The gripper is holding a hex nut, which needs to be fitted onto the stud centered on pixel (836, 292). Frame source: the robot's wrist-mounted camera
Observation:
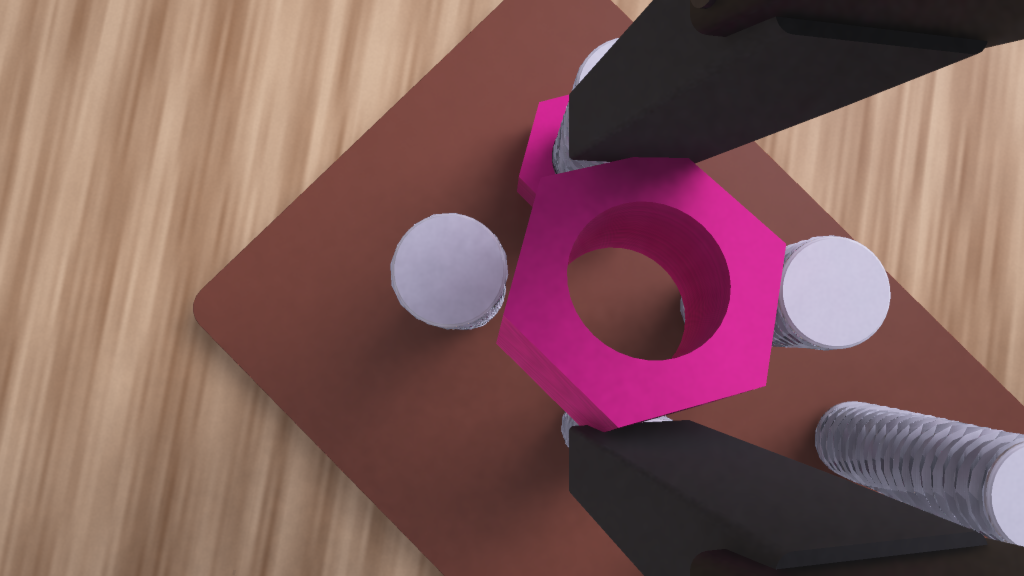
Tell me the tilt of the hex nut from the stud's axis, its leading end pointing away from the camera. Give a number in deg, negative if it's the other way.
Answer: -4.6
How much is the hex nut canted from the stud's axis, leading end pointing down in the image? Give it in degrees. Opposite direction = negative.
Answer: 12.2
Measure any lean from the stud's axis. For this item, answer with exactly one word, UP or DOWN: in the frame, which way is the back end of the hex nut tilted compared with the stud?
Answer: UP
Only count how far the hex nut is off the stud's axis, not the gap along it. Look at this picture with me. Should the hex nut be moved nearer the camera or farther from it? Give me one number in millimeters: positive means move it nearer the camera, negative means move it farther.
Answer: -39.5 mm
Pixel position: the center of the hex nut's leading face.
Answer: (617, 312)
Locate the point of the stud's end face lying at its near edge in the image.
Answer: (783, 298)
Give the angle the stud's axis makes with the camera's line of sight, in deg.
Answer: 27.9 degrees
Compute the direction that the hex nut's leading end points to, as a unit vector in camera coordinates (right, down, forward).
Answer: [-0.07, 0.28, 0.96]
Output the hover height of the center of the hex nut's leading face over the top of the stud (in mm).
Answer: 12.8 mm
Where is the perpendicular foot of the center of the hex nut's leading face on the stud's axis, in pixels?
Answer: (880, 287)
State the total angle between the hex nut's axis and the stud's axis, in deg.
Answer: 13.1 degrees
